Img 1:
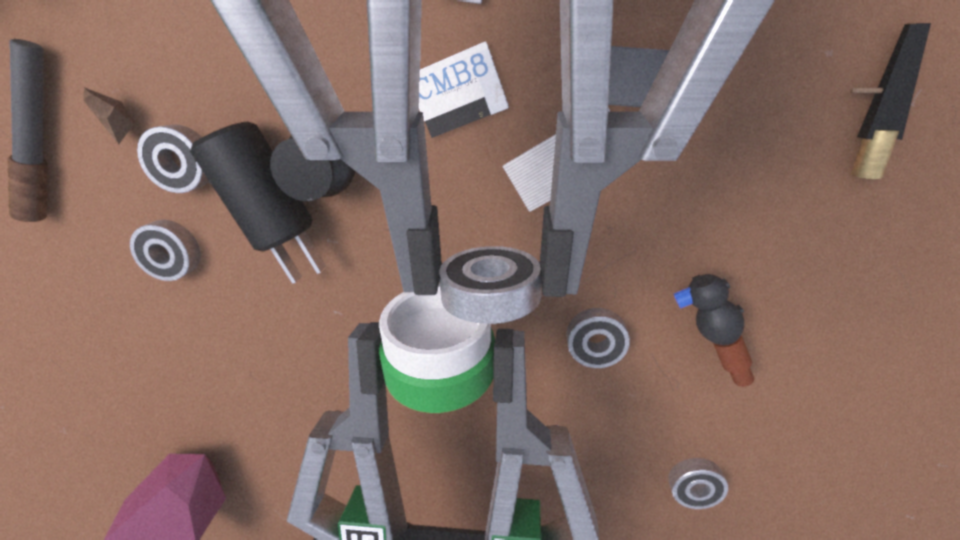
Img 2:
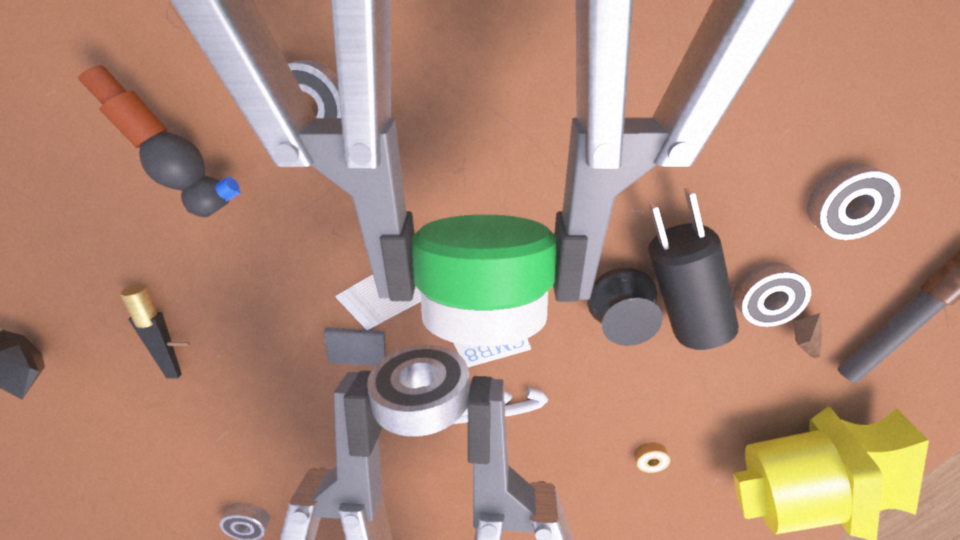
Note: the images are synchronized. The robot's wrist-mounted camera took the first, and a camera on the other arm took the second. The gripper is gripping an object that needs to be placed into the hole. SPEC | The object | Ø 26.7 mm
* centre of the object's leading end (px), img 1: (491,294)
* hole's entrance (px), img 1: (435,315)
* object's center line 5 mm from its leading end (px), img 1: (490,278)
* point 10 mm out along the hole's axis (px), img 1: (432,289)
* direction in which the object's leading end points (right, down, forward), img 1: [0.05, 0.89, 0.46]
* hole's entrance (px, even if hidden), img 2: (484,315)
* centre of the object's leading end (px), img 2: (418,375)
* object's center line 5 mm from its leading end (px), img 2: (420,389)
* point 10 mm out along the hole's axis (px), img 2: (484,348)
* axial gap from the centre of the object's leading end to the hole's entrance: 14.3 mm
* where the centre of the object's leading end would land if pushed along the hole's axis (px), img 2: (415,327)
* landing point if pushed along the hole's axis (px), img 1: (491,334)
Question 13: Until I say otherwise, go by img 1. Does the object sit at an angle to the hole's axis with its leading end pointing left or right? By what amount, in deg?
right, 1 degree
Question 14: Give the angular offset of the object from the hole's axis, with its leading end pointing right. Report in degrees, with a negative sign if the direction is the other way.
+1
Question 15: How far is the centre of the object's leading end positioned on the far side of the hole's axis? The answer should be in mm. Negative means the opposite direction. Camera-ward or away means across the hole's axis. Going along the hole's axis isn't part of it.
-9.7
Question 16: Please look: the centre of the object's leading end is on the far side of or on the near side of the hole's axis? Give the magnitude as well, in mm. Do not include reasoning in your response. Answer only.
near side, 9.7 mm
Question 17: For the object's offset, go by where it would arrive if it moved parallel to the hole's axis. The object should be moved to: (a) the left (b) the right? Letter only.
a
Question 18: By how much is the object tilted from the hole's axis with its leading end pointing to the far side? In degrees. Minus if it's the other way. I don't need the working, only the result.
-7
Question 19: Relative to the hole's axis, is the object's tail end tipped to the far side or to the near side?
far side
